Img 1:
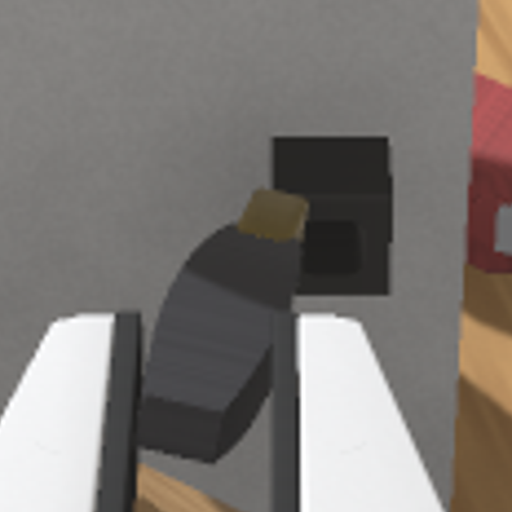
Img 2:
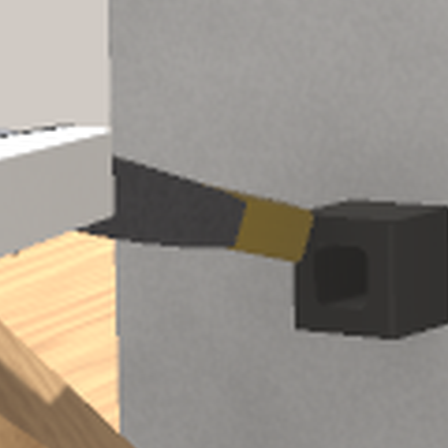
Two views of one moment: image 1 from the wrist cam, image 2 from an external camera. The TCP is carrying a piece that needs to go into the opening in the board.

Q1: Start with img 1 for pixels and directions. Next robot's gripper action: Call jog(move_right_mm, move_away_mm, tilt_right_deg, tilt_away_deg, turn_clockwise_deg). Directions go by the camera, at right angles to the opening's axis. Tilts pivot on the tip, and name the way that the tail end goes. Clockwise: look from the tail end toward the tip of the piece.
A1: jog(4.9, 4.1, 8, 15, -10)
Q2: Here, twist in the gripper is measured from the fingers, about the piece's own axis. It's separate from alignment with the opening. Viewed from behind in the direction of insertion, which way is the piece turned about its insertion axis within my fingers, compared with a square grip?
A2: Clockwise
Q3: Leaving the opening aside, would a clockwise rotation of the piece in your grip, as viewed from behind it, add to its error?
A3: Yes
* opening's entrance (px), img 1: (331, 248)
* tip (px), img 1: (277, 218)
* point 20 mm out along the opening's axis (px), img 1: (335, 379)
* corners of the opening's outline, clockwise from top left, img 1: (299, 221), (364, 221), (362, 274), (299, 274)
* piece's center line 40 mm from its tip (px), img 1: (200, 381)
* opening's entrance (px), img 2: (341, 276)
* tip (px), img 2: (288, 231)
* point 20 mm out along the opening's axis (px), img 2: (216, 310)
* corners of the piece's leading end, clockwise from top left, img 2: (276, 199), (316, 211), (301, 265), (261, 251)
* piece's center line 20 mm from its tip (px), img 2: (141, 200)
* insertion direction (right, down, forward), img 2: [0.63, -0.14, 0.76]
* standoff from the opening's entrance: 1.1 mm
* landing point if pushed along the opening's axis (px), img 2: (295, 230)
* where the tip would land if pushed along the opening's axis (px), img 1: (277, 211)
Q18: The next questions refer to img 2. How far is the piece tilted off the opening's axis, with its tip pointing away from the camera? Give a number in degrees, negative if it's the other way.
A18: -4
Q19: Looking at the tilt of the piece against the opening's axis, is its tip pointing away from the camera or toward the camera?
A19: toward
